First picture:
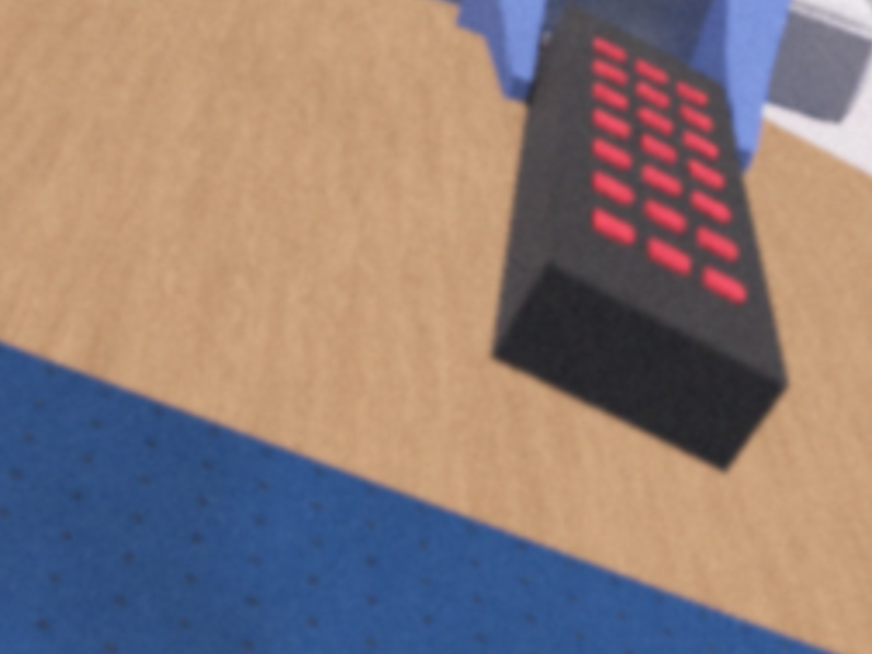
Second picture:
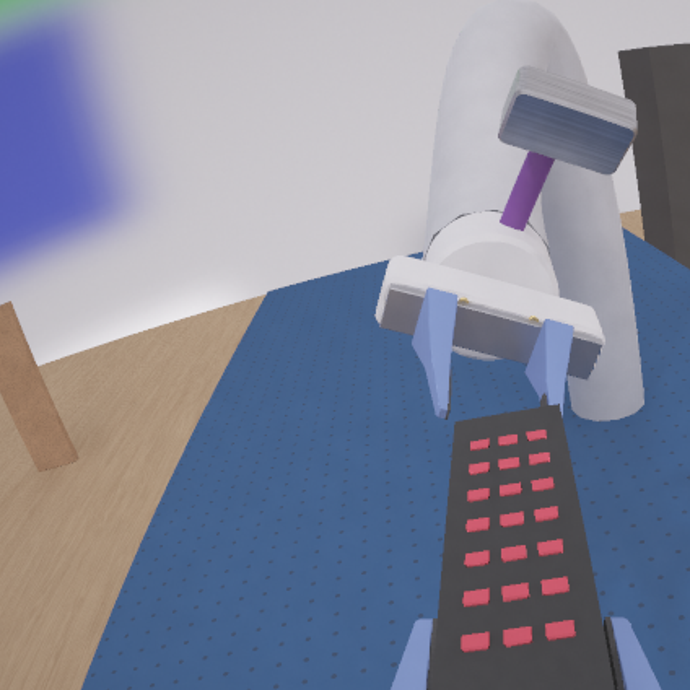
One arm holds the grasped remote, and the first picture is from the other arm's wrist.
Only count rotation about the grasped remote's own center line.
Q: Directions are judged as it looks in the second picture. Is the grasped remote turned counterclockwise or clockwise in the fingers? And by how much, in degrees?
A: counterclockwise, 11°

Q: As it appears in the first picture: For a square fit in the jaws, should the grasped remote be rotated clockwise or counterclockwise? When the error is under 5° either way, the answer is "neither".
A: counterclockwise

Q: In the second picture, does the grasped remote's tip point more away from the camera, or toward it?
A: away

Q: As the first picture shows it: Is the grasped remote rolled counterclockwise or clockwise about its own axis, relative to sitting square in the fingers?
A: clockwise
